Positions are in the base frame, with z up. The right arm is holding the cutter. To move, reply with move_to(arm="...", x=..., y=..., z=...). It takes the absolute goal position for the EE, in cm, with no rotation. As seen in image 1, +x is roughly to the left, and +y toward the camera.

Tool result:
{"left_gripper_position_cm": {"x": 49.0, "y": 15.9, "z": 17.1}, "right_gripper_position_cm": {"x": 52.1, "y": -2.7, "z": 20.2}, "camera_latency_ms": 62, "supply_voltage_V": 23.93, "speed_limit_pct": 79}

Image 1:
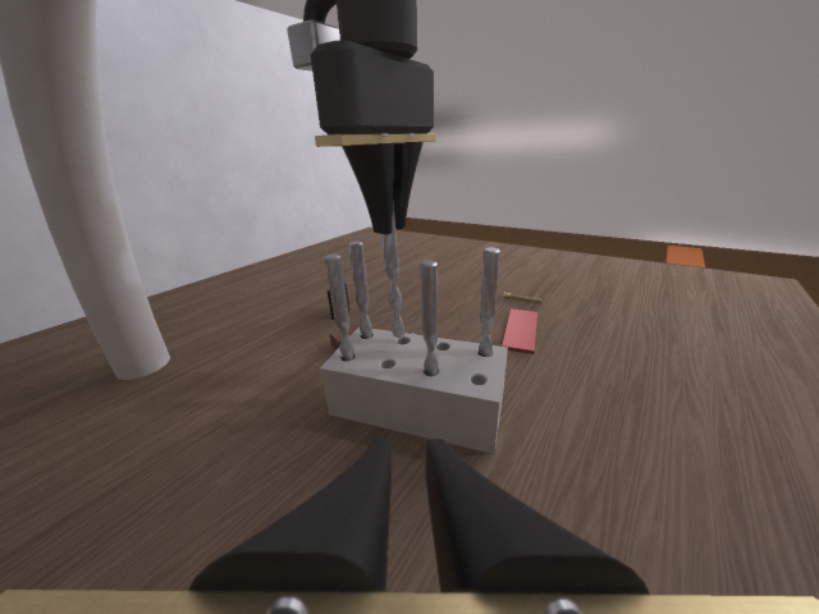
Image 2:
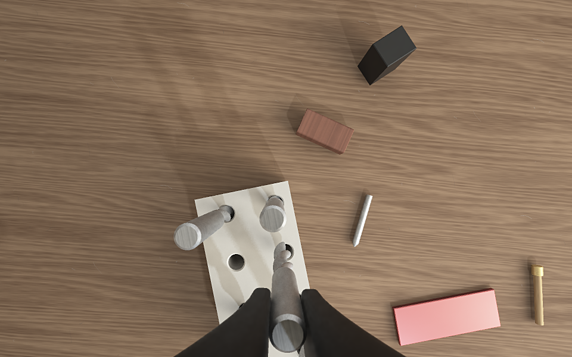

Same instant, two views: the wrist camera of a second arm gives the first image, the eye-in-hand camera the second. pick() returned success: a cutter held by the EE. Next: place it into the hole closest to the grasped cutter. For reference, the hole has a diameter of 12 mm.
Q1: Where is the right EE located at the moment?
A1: {"x": 52.1, "y": -2.7, "z": 20.2}
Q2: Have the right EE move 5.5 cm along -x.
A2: move_to(arm="right", x=46.6, y=-2.7, z=20.2)
